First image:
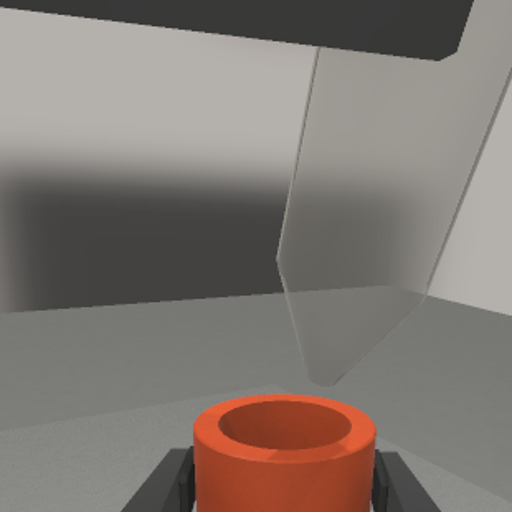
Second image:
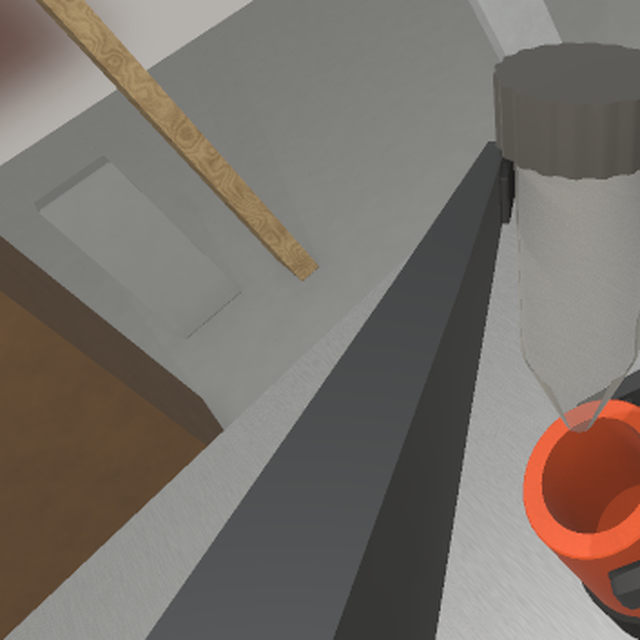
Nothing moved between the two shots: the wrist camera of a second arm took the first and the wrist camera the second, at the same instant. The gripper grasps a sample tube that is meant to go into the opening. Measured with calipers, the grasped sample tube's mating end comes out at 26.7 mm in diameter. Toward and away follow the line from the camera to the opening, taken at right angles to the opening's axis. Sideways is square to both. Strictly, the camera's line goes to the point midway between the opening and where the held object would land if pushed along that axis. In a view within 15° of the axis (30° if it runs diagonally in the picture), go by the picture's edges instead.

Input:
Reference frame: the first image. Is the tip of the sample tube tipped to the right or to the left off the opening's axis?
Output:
left

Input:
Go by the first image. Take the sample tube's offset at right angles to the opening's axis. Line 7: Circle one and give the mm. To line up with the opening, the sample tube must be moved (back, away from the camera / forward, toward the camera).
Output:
Back, away from the camera, 1 mm

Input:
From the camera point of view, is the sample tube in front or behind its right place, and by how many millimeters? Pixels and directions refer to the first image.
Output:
In front, 1 mm

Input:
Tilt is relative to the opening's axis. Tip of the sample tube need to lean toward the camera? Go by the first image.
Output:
Yes

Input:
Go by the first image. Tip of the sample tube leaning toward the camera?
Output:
No
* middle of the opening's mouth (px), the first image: (285, 423)
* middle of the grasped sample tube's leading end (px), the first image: (322, 375)
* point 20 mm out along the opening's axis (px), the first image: (286, 327)
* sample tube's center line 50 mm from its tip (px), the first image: (397, 114)
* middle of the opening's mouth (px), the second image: (595, 472)
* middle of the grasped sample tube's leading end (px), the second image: (578, 421)
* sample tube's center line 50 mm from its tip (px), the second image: (581, 245)
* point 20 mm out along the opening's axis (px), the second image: (565, 432)
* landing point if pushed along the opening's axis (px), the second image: (594, 442)
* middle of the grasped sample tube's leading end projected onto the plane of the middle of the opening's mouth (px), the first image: (320, 426)
